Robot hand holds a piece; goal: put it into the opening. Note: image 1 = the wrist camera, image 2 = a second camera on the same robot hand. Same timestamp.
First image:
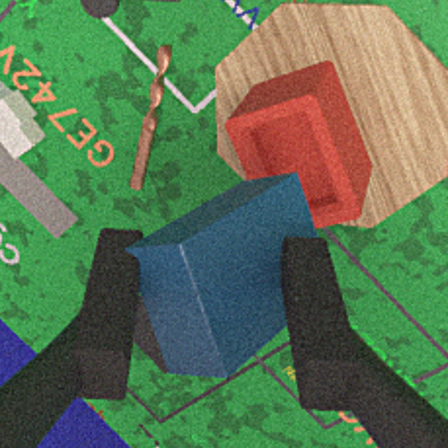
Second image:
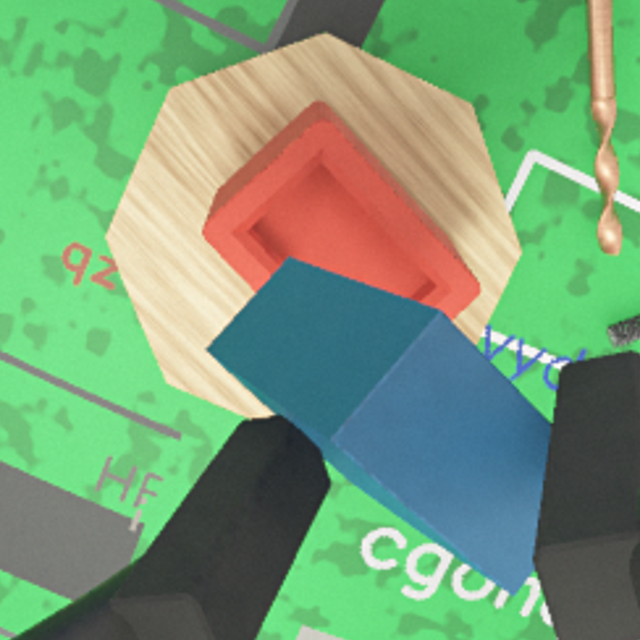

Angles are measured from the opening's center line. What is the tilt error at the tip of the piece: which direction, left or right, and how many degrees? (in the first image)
Right, 20°
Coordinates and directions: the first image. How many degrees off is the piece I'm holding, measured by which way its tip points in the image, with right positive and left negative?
20°
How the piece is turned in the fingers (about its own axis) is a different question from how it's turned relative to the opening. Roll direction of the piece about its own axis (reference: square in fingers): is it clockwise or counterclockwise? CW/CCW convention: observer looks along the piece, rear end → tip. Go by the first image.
Counterclockwise
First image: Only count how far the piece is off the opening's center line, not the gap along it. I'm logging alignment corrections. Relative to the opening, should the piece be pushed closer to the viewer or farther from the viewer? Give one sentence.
It should be pushed farther from the viewer.
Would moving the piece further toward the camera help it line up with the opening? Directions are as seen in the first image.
No
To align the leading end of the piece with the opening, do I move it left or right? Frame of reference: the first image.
Left
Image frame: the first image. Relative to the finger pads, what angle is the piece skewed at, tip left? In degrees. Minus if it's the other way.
-38
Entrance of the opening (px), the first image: [292, 169]
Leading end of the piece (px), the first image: [288, 230]
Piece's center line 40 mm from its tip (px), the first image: [194, 297]
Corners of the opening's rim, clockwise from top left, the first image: [247, 133], [301, 117], [337, 205], [283, 218]
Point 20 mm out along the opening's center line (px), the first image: [279, 197]
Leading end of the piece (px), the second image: [319, 373]
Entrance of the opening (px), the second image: [343, 262]
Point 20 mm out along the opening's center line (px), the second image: [349, 289]
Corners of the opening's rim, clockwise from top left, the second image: [246, 233], [321, 164], [438, 289], [365, 355]
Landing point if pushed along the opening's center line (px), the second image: [311, 293]
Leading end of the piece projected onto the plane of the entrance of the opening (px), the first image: [316, 162]
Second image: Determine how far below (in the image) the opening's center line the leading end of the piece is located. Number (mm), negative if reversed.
+5.7
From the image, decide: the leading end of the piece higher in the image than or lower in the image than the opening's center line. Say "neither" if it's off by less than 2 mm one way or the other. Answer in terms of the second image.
Lower
